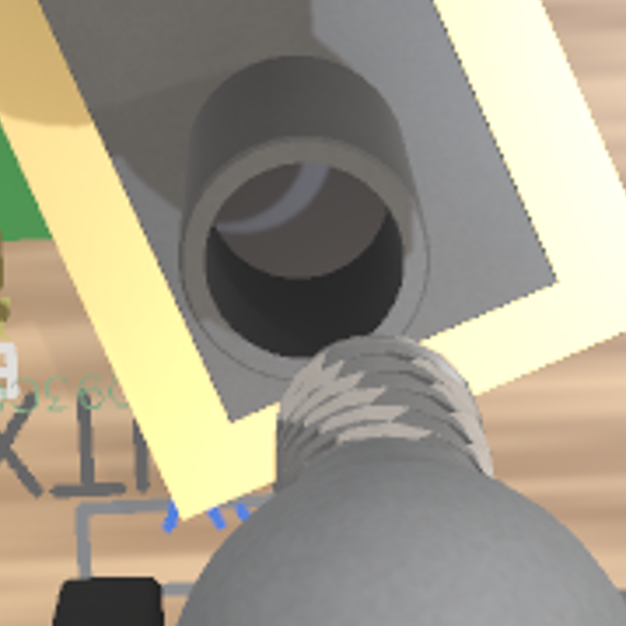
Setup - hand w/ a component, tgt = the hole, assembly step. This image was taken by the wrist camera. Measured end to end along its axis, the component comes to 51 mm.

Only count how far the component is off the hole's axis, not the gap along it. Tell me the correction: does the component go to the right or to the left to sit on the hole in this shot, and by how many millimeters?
To the left, 4.5 millimeters

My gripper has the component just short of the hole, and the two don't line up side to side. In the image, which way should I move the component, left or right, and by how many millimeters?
Left, 4.5 mm

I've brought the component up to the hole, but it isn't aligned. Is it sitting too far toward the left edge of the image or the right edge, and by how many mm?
The right edge, 4.5 mm

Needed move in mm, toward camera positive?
6.0 mm

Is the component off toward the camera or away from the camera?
away from the camera
